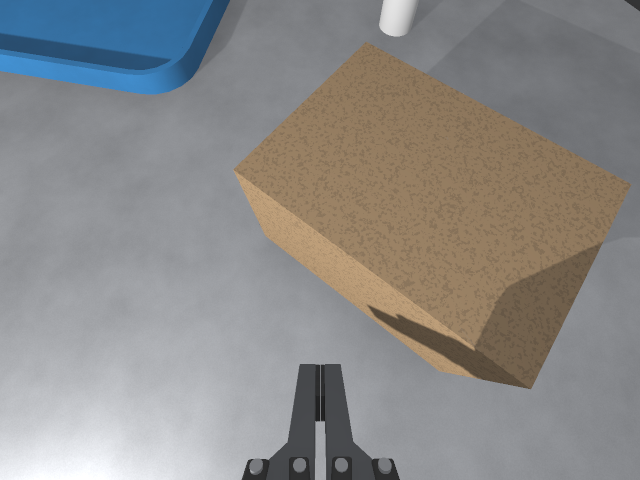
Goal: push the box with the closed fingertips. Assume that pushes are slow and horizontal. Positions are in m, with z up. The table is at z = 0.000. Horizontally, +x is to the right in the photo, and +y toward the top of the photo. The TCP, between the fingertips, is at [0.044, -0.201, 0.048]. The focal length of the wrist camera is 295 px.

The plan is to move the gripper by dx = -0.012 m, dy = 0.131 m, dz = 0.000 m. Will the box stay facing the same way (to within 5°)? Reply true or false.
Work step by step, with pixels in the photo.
The push goes from [320, 376] to [303, 164].
In the photo, it goes mostly up.
The center of mass is at [404, 216].
The push's line passes left of the center of mass.
Pushing up, left of the center of mass, turns it clockwise.
Answer: false

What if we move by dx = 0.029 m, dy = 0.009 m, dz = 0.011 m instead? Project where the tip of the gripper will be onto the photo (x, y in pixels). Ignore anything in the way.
[378, 359]

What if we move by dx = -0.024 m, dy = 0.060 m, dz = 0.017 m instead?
[275, 257]

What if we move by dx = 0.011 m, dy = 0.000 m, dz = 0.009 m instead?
[341, 378]

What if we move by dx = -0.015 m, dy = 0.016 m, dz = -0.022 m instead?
[295, 344]

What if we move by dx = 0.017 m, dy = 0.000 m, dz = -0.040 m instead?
[345, 371]

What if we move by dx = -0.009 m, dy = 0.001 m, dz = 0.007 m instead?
[302, 376]

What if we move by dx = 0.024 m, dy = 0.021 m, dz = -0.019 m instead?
[358, 335]
